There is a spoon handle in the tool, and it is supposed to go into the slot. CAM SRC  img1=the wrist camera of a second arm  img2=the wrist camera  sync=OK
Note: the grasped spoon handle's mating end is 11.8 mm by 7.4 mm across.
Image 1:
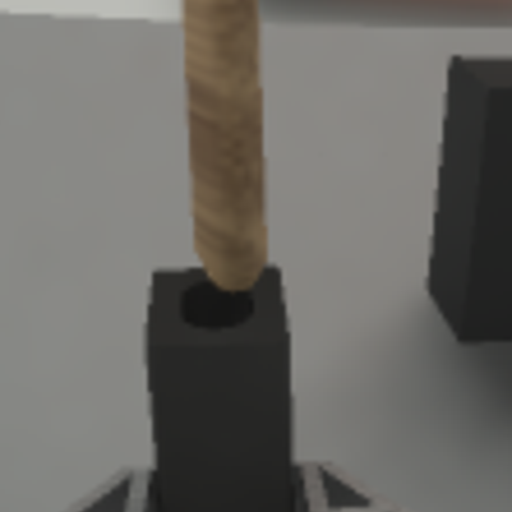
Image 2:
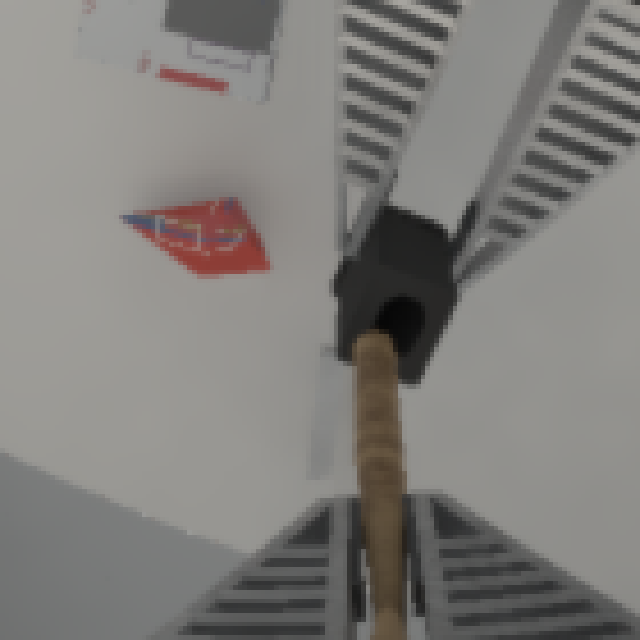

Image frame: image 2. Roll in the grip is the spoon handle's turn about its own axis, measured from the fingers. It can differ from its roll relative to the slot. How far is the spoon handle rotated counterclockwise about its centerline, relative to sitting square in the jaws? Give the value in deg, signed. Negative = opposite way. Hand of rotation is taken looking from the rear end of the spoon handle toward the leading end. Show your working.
Across its leading end, its midline runs from [362, 352] to [386, 351]
Square in the fingers, that would run from [362, 352] to [386, 351]
So it's rolled about 0°
Final answer: 0
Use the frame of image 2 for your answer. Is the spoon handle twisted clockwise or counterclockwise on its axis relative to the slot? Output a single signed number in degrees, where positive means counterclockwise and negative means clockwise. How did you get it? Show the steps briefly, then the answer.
Across its leading end, its midline runs from [362, 352] to [386, 351]
Matched to the slot, that would run from [363, 347] to [385, 355]
So it's rolled about 26° counterclockwise
Final answer: 26
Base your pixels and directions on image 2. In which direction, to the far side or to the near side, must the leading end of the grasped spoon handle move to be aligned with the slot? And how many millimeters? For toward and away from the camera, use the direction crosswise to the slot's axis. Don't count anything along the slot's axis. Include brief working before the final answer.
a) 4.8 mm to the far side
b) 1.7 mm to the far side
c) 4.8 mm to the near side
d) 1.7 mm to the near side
Image 2: leading end at [374, 351], slot at [397, 327]
Image 1: leading end at [231, 280], slot at [216, 303]
Let g be the gap along the axis, d the offset away from image 2's camera, and s the offset to the right in image 2
s ≈ -4.6 mm
In image 2 it looks 4.3 mm out along the axis: 0.39 g + 0.92 d + 0.03 s = 4.3
In image 1 it looks 3.0 mm out along the axis: 0.89 g + 0.42 d - 0.2 s = 3.0
Solving: g = 0.1 mm, d = 4.8 mm
Final answer: c
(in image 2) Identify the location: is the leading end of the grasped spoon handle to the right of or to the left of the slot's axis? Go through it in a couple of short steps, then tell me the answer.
Leading end at [374, 351], slot at [397, 327]
Gap along the axis ≈ 0.1 mm
Pushed straight in, it lands at [374, 351]
Its miss has a component of 24.7 px left
Scale that way ≈ 5.36 px/mm
Offset = 24.7 / 5.36 = 4.6 mm
Final answer: left
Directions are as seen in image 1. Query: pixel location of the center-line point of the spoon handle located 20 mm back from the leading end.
[225, 137]
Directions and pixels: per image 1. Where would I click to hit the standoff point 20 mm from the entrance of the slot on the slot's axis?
[209, 156]
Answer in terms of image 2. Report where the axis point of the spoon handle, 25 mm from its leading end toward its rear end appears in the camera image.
[377, 411]
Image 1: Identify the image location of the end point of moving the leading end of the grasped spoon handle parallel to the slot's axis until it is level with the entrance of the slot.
[231, 281]
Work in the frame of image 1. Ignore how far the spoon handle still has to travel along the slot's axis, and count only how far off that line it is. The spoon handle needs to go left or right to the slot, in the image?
Left
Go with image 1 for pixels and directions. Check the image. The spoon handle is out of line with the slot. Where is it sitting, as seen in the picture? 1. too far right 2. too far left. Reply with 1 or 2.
1
